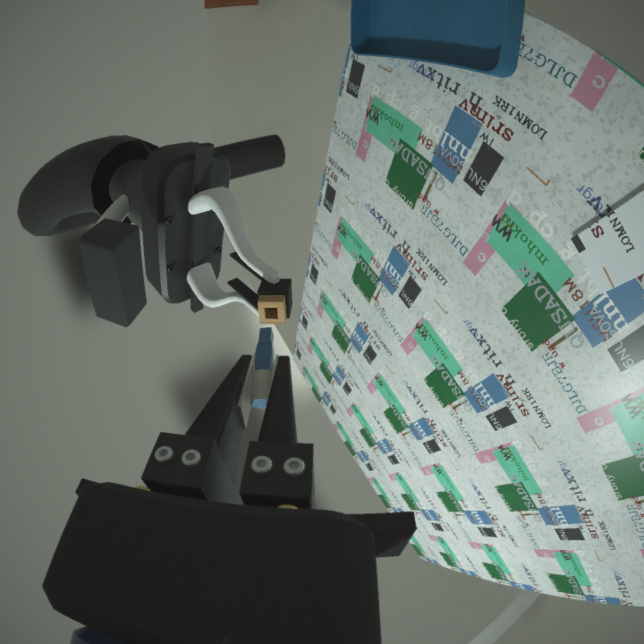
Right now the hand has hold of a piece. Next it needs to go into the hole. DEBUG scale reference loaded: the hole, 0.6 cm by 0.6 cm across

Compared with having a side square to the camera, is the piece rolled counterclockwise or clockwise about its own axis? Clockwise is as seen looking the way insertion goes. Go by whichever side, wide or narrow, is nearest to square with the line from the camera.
counterclockwise
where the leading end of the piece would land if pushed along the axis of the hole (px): (270, 320)
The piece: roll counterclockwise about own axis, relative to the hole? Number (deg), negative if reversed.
6
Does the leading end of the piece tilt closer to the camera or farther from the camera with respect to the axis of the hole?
closer
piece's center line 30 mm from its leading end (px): (262, 387)
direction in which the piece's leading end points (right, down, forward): [-0.05, -0.73, 0.68]
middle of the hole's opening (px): (271, 313)
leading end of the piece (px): (266, 331)
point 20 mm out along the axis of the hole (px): (264, 337)
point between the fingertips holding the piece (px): (267, 365)
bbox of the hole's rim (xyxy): [264, 307, 277, 318]
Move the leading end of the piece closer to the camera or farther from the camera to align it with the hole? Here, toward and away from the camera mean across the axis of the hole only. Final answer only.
closer
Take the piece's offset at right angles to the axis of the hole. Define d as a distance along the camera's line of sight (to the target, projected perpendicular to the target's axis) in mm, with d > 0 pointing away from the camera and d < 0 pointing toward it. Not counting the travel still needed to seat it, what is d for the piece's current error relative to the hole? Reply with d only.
4
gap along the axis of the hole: 10 mm
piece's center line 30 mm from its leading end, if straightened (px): (255, 375)
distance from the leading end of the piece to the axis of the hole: 4 mm
